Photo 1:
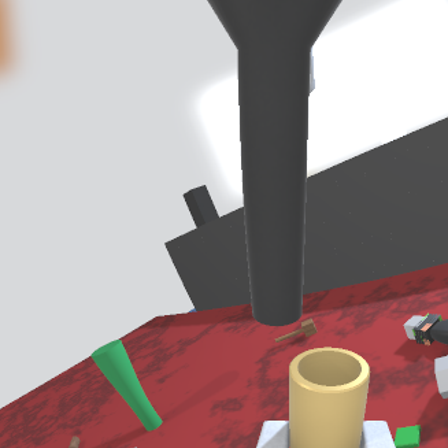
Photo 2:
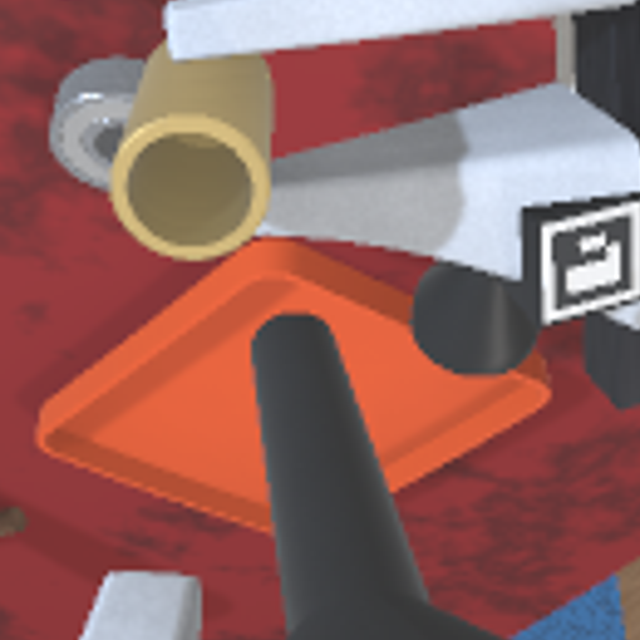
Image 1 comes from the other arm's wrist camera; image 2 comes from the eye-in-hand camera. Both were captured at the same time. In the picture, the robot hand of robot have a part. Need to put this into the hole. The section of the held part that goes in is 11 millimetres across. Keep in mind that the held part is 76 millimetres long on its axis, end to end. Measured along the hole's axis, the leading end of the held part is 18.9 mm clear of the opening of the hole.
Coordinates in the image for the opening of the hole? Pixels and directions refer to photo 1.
(329, 367)
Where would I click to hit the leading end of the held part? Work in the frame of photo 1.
(277, 312)
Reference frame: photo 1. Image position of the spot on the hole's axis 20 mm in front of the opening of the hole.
(333, 286)
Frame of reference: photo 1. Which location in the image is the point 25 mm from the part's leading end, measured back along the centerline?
(274, 170)
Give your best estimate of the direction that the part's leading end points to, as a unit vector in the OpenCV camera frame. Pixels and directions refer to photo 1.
[0.00, 0.97, 0.26]
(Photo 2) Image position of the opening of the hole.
(189, 190)
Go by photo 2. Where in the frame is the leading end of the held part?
(293, 347)
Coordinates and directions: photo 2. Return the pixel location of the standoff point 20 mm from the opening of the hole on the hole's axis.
(175, 272)
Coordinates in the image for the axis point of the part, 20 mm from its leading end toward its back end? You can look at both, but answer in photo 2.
(320, 460)
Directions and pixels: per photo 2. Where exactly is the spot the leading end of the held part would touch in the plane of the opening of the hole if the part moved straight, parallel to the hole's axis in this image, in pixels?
(292, 263)
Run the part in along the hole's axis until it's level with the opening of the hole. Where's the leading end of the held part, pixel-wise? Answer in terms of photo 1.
(278, 394)
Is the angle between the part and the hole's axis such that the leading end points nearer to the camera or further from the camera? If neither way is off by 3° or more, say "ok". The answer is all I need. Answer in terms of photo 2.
ok
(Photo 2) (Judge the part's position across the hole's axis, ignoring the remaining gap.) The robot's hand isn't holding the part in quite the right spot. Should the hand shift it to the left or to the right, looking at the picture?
It should shift it to the left.
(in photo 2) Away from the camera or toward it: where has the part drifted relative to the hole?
Away from it
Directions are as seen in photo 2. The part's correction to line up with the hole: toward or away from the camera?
Toward
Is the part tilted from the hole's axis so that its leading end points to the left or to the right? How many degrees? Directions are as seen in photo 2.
6° left
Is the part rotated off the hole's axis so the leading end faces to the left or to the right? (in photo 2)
Left
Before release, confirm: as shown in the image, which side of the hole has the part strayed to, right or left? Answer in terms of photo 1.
Left
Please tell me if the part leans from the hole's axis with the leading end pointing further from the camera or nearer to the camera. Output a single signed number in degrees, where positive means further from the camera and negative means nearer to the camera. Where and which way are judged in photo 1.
6
